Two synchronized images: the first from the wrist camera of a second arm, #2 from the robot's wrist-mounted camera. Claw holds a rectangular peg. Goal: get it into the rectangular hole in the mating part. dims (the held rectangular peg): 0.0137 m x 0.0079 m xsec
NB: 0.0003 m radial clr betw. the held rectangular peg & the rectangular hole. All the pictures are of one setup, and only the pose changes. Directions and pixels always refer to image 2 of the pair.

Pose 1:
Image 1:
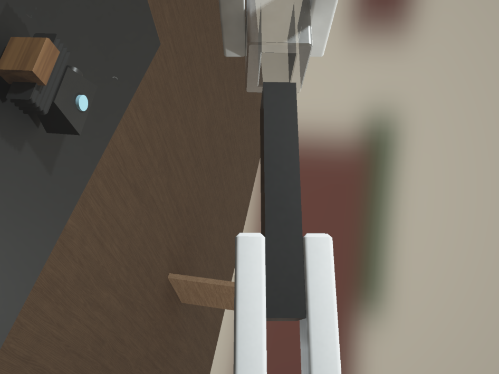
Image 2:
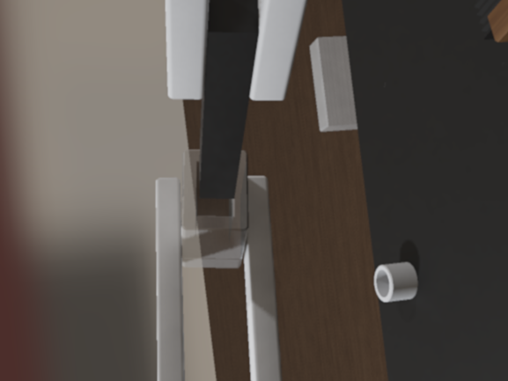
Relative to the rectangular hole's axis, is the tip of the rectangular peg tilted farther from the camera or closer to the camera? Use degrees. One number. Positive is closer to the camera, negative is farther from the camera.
0
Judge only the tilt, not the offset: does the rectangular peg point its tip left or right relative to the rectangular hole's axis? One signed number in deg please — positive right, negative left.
0
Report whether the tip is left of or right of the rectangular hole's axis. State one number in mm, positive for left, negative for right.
0
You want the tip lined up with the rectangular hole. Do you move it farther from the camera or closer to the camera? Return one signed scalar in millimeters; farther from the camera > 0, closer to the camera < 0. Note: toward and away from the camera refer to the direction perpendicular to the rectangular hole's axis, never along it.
0
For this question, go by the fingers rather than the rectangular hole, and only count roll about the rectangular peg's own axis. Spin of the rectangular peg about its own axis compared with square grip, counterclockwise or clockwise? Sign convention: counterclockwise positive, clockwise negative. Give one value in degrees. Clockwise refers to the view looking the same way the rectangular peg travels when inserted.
0
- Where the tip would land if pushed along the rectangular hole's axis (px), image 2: (215, 188)

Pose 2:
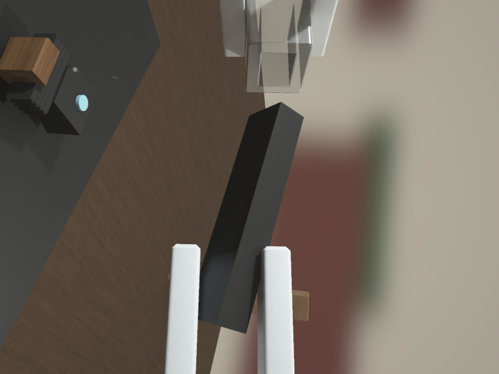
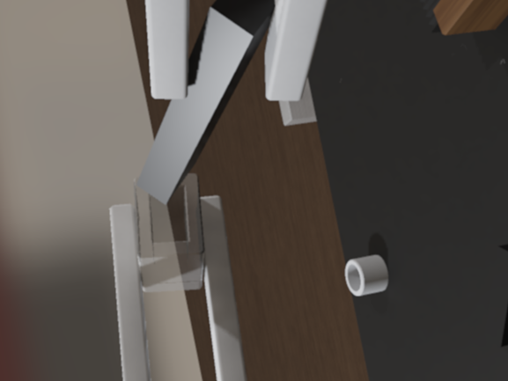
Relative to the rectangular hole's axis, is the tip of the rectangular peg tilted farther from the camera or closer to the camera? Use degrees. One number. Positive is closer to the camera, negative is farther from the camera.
2
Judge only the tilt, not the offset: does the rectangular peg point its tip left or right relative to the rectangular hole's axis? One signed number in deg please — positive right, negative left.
-16
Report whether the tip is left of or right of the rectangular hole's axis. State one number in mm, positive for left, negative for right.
0
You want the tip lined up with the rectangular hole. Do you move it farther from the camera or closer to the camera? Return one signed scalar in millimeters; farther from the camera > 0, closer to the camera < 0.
-5
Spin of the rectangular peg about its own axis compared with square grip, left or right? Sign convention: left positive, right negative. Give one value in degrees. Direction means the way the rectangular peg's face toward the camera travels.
29
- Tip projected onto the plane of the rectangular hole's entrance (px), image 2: (167, 196)

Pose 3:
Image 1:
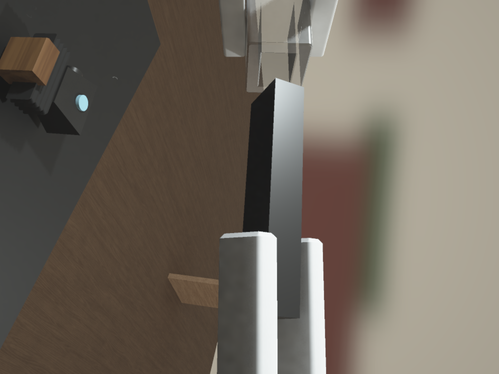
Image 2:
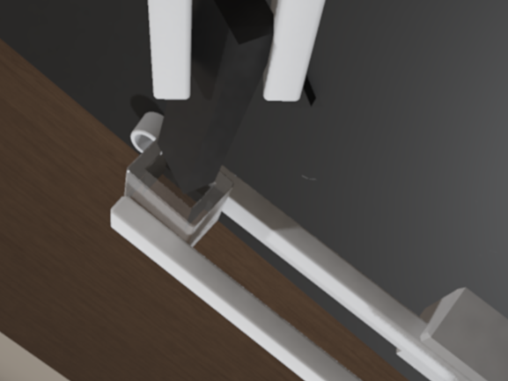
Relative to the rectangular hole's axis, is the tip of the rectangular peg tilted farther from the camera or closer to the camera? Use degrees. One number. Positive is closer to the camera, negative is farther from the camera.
3
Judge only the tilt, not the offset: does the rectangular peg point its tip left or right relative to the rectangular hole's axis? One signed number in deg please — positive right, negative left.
-2
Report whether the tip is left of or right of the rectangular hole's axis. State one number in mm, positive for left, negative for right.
0
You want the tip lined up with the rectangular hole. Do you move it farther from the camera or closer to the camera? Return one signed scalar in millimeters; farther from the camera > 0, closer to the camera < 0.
0
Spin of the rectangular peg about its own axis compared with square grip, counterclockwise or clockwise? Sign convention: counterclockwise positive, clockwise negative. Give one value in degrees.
27
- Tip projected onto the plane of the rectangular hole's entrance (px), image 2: (181, 176)
